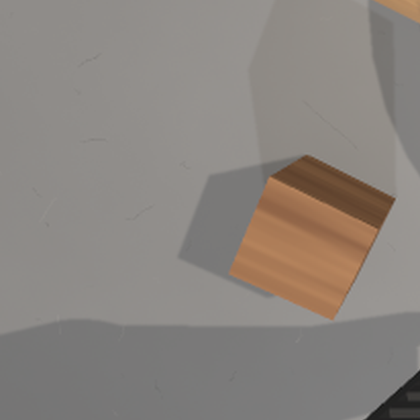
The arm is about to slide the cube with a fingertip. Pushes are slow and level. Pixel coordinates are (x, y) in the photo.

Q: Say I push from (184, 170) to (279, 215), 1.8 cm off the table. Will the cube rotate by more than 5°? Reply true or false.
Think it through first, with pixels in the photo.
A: In the photo, it goes mostly right.
The center of mass is at (319, 233).
The push's line passes through the center of mass.
Pushing right, through the center of mass, slides it with almost no turn.
Answer: false
